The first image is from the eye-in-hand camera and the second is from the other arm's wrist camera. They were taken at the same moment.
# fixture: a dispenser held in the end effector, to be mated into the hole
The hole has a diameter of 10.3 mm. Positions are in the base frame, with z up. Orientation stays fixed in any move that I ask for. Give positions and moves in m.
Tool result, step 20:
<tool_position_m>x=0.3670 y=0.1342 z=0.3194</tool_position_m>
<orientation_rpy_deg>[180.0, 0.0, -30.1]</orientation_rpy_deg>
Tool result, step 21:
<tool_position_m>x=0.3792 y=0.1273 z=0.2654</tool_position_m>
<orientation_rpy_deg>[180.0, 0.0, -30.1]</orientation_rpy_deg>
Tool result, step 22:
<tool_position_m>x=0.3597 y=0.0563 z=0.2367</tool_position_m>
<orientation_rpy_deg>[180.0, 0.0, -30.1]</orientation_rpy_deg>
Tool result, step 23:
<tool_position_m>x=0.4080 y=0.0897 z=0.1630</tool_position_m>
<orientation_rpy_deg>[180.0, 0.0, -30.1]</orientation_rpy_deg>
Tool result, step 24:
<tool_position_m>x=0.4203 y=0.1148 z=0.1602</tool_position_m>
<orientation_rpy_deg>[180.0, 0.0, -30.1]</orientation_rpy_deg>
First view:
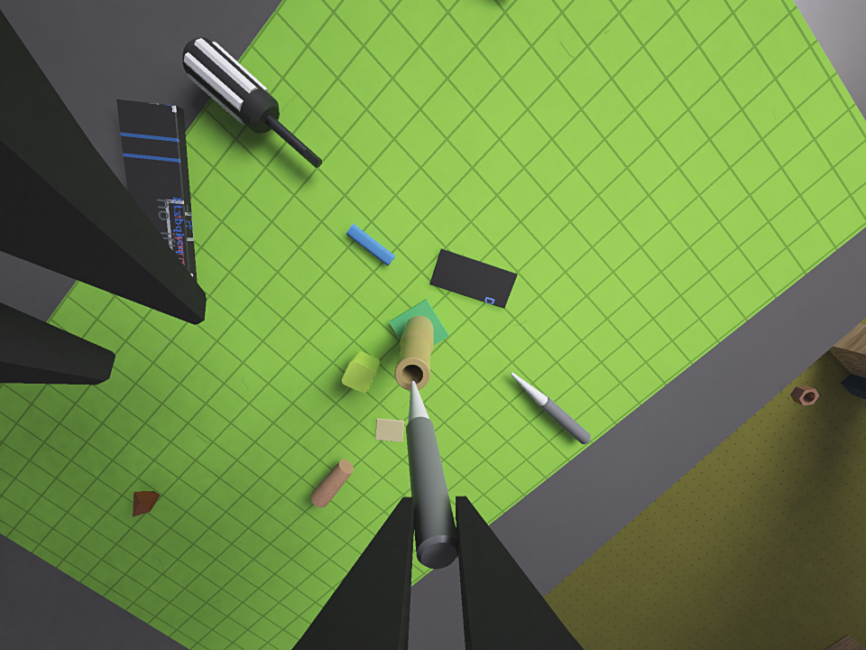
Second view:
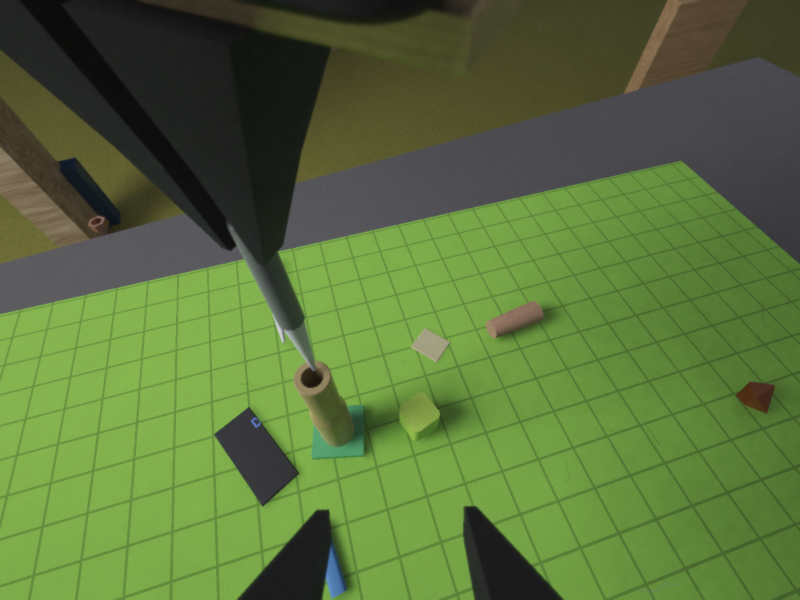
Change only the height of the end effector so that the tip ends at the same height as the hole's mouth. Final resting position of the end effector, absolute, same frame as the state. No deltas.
x=0.4203 y=0.1148 z=0.1581
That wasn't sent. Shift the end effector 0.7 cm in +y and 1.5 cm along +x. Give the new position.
x=0.4353 y=0.1218 z=0.1602
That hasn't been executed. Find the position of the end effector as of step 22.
x=0.3597 y=0.0563 z=0.2367
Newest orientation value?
[180.0, 0.0, -30.1]
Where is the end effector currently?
x=0.4203 y=0.1148 z=0.1602
